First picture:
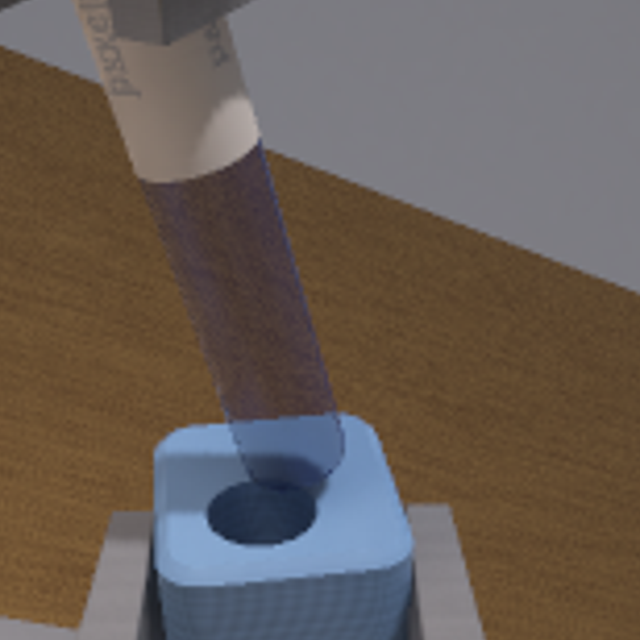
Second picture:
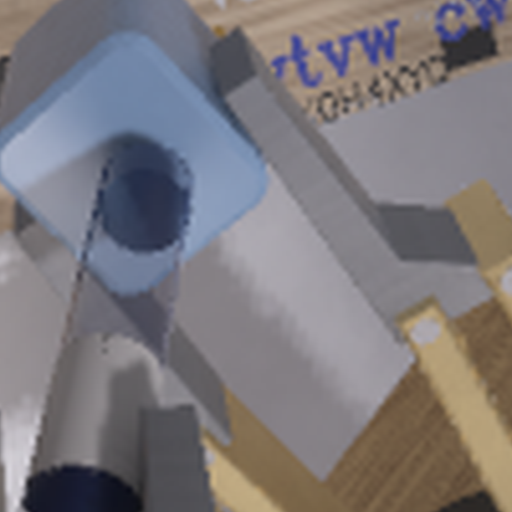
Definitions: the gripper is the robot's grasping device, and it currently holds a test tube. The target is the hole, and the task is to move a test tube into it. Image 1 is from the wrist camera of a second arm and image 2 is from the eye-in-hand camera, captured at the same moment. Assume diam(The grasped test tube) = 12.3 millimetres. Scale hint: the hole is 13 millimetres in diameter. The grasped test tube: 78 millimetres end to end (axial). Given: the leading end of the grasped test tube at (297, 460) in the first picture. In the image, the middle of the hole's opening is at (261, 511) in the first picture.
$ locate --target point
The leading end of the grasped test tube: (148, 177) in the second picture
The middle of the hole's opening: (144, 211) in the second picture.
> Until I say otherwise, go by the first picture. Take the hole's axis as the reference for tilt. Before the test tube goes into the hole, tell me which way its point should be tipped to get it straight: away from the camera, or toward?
Toward
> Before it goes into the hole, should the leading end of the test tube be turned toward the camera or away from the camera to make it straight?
toward
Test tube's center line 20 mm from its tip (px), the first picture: (251, 319)
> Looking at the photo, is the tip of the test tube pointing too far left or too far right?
It's pointing too far right.
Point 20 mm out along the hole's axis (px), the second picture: (147, 278)
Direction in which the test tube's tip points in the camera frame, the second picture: [0.15, -0.67, 0.73]
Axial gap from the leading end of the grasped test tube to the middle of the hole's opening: 4 mm
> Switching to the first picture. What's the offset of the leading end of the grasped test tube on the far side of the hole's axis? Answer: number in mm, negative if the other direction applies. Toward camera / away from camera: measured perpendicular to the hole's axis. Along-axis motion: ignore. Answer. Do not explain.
+5
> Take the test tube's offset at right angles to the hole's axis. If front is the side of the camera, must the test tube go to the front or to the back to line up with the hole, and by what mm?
To the front, 5 mm.
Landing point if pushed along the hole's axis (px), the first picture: (297, 484)
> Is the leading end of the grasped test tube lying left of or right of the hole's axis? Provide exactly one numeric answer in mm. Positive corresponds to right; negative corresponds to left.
+4
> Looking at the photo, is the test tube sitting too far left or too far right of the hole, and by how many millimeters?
Too far right, 4 mm
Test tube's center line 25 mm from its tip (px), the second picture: (124, 294)
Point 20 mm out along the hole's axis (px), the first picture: (252, 360)
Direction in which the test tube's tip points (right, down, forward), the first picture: [0.25, 0.75, 0.61]
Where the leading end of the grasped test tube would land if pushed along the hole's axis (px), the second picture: (148, 167)
